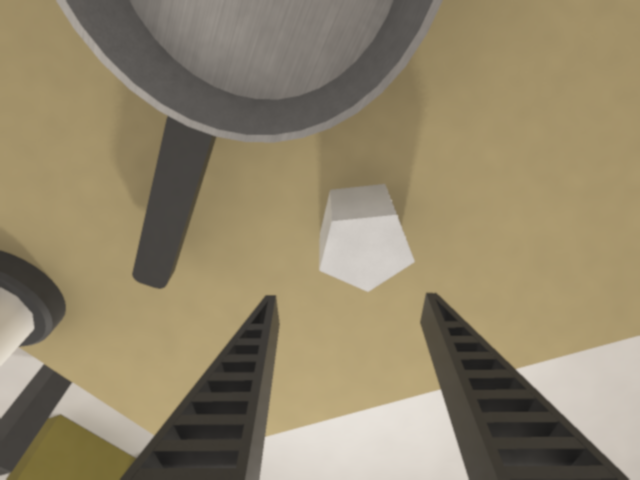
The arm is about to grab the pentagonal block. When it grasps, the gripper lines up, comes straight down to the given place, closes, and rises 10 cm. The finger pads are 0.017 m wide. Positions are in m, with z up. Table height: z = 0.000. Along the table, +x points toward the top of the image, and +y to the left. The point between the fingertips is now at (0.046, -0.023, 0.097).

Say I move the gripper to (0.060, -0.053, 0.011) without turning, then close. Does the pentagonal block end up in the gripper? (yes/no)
no

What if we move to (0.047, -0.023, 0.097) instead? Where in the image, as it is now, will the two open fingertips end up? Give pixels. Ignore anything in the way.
(277, 308) and (423, 306)

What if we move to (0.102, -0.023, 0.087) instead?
(270, 178) and (441, 175)

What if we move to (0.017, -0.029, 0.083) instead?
(298, 331) and (418, 329)

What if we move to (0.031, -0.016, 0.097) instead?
(265, 334) and (401, 333)

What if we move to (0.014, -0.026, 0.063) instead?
(294, 306) and (403, 305)

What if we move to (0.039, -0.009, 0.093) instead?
(250, 314) and (387, 312)

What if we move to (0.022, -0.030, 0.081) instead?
(298, 321) and (420, 319)

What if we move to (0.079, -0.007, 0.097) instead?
(230, 246) and (395, 243)
